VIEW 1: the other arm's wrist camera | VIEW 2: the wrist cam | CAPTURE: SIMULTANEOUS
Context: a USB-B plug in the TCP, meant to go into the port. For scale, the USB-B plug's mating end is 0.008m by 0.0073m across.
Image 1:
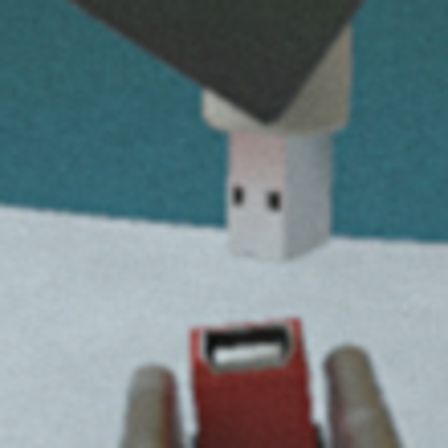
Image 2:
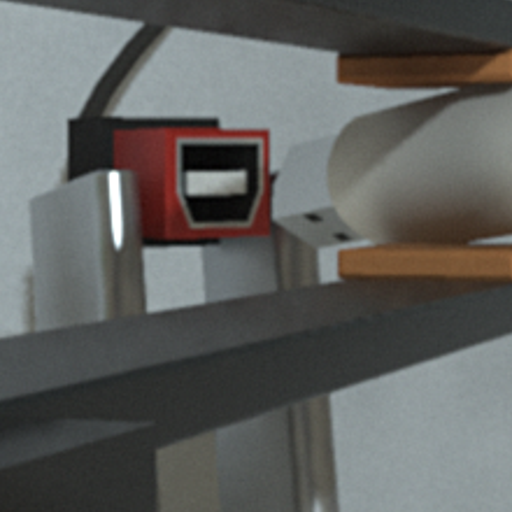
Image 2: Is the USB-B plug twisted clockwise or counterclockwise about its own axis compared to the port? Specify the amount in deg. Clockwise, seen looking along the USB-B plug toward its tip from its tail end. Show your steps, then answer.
Across its tip, its midline runs from (292, 234) to (320, 168)
Matched to the port, that would run from (309, 239) to (303, 162)
So it's rolled about 31° clockwise
So: clockwise, 31°
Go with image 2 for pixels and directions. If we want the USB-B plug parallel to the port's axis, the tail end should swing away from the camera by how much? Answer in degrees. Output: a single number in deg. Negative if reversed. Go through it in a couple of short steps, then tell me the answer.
If it were straight, the USB-B plug would be seen about 29° from end-on
It's seen about 35° from end-on
Its tail end leans 35 - 29 = 6° away from the camera, so its tip points towards the camera
So: -6
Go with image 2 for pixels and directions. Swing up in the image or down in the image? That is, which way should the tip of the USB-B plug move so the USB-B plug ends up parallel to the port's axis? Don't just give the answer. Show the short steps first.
Tip at (306, 200)
20 mm back along its center line: (438, 171)
If it were straight, that would be at (420, 203)
The difference has a component of 32.3 px up in the image
At about 11.72 px/mm, that's 32.3 / 11.72 = 2.8 mm
Its tail end leans asin(2.8 / 20) = 8° that way, so its tip points down in the image
So: up
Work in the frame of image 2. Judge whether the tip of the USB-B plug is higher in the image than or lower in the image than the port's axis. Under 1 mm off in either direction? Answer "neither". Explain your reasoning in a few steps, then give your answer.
Tip at (306, 200), port at (220, 182)
Gap along the axis ≈ 11.4 mm
Pushed straight in, it lands at (251, 199)
Its miss has a component of 16.0 px down in the image
Scale that way ≈ 10.1 px/mm
Offset = 16.0 / 10.1 = 1.6 mm
So: lower
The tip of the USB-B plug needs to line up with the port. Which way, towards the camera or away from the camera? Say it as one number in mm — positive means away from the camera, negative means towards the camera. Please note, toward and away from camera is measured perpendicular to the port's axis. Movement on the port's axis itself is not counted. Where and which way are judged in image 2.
-3.5
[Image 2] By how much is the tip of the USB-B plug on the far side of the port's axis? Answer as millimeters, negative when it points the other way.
3.5
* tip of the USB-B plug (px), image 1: (273, 248)
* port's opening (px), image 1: (247, 346)
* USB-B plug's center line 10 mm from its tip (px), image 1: (275, 144)
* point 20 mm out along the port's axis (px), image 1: (228, 160)
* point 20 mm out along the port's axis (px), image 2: (319, 183)
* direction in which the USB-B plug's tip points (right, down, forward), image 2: [-0.60, 0.16, 0.79]
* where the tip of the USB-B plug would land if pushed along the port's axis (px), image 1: (283, 351)
